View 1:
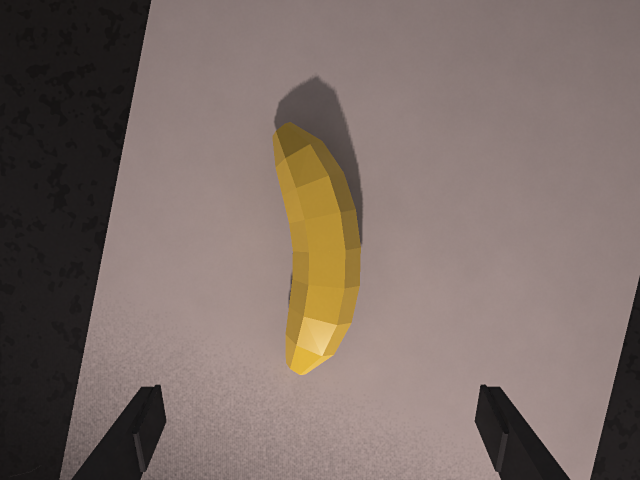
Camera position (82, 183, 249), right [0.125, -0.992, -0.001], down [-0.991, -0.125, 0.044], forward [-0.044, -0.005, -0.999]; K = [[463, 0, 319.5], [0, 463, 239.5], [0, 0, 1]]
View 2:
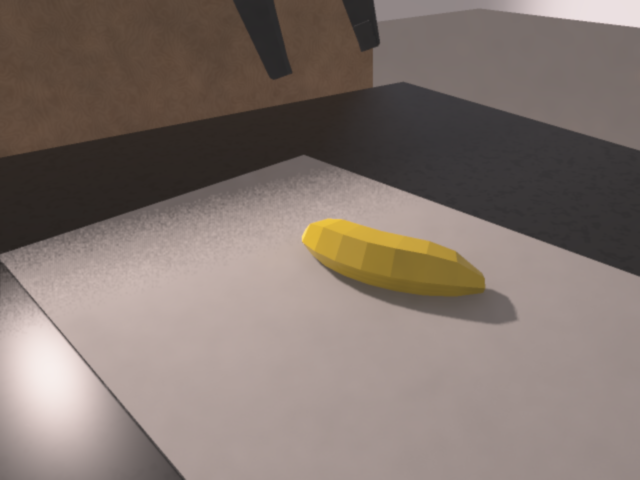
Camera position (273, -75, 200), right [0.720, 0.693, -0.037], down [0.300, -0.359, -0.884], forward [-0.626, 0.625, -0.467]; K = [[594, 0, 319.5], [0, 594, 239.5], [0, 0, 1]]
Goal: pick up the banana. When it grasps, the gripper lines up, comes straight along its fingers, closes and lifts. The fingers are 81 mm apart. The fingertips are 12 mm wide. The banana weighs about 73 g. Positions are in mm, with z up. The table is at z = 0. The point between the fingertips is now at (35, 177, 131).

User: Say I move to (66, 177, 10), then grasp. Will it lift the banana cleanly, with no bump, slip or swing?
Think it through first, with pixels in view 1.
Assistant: Open fingertips: (249, 252) and (405, 252)
Their height above the table: 10 mm
Way in: clear.
The fingers overlap it by 24 mm from their tips.
Width at the pads: 34 mm
Once gripped, the pads press on it head-on.
Weight: about 73 g
Center of mass: (318, 249)
The pads can hold that.
Answer: Yes.

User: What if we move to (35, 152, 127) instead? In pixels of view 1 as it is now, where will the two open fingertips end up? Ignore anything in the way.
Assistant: (259, 407) and (560, 406)
